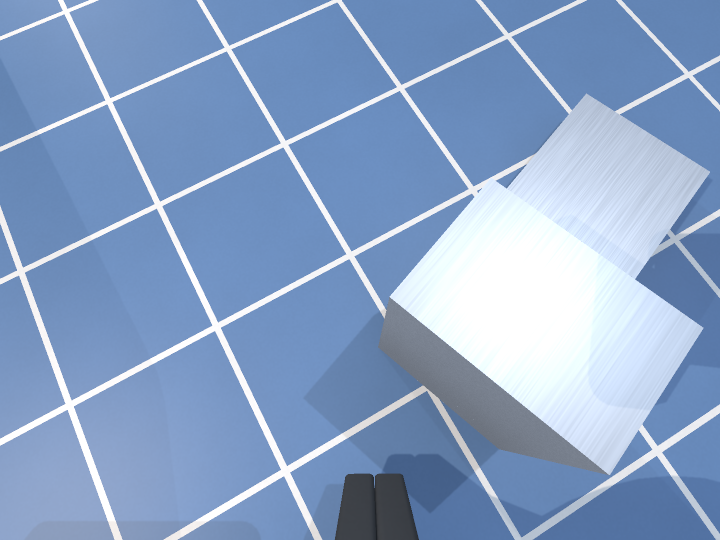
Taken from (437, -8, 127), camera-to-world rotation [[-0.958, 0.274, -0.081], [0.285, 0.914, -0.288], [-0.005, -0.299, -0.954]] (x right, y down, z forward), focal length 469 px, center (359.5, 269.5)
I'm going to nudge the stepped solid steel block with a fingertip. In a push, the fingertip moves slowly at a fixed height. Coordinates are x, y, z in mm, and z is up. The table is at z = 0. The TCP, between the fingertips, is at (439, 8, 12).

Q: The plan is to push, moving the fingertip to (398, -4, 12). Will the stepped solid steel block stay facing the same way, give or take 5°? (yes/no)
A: no
